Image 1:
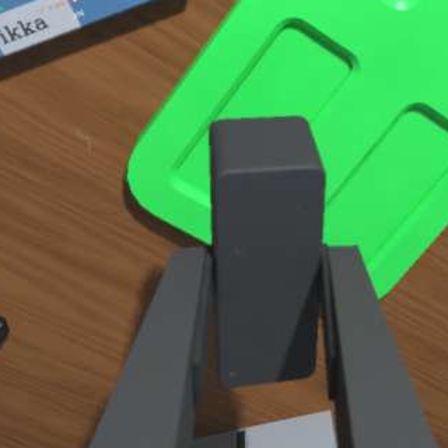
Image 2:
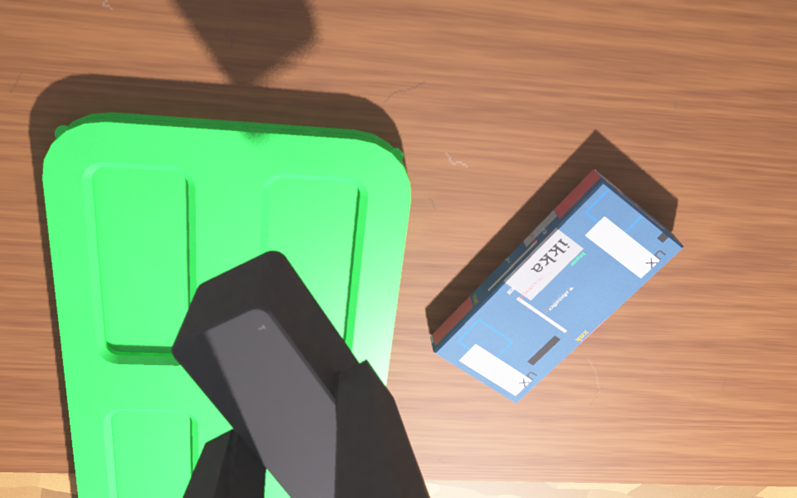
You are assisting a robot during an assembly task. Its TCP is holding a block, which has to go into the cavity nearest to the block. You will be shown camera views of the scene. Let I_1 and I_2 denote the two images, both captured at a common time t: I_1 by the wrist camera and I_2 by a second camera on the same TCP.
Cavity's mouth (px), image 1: (263, 123)
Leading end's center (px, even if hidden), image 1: (258, 224)
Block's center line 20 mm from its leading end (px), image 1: (268, 278)
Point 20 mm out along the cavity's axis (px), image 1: (265, 155)
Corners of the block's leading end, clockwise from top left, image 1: (210, 120), (307, 115), (299, 312), (215, 321)
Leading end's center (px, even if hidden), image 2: (305, 362)
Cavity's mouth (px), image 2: (309, 279)
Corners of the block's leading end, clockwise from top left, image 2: (194, 287), (278, 247), (405, 430), (328, 461)
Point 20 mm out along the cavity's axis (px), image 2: (309, 319)
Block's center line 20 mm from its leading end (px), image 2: (295, 422)
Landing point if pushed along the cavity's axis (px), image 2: (306, 261)
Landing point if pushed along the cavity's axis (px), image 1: (256, 139)
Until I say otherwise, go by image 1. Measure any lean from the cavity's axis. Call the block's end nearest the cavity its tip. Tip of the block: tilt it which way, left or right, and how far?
5° to the right
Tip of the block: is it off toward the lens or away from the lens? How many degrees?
Toward the lens, 4°
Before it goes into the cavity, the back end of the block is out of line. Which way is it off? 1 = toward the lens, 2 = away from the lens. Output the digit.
2
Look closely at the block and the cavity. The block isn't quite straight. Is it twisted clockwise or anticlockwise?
anticlockwise
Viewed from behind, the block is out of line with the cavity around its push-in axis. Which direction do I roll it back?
Clockwise
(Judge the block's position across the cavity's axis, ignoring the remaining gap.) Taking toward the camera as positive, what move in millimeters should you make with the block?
5 mm
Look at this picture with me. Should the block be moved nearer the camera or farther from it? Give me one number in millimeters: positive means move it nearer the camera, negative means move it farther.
+5 mm
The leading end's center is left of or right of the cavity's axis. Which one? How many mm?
Left, 2 mm
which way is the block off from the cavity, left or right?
left
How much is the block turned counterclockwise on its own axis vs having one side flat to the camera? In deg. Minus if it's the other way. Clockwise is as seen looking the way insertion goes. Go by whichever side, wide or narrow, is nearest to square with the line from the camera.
-9
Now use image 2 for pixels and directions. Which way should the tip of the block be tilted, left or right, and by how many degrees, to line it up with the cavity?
Left, 6 degrees
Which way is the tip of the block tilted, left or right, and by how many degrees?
Right, 6 degrees
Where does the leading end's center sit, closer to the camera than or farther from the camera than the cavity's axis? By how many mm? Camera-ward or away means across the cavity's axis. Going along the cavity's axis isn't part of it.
Closer, 6 mm
